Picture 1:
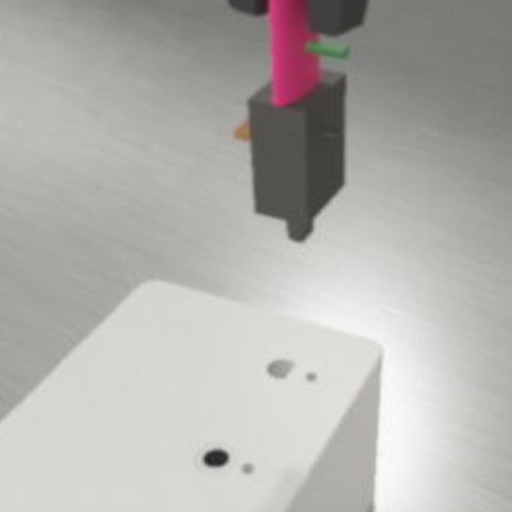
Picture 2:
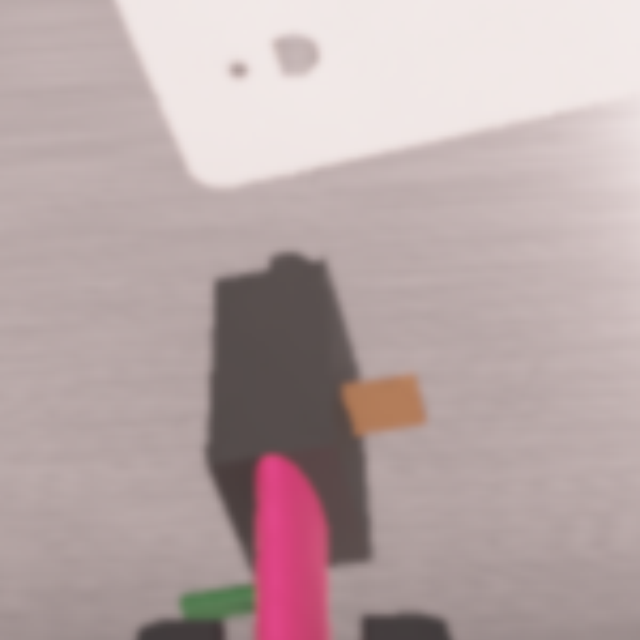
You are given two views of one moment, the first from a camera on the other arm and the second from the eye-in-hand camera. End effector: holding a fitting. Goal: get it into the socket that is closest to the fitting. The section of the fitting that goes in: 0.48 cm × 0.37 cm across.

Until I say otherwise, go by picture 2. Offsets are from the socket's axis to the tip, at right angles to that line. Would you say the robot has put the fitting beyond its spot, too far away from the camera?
Yes

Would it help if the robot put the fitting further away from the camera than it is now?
No

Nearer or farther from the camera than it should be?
farther

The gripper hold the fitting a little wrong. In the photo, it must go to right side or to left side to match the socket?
Right side
